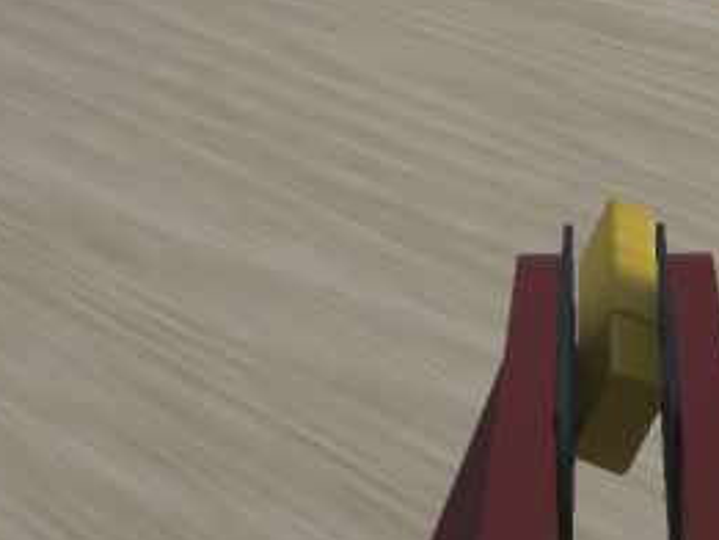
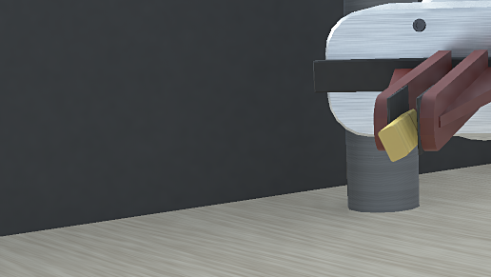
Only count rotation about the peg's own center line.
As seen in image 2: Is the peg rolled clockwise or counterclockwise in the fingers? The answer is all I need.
Counterclockwise

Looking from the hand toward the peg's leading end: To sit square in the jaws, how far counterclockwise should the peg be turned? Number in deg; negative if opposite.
25

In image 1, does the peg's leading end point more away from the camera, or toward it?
Away

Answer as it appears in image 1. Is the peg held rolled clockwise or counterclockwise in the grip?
Clockwise
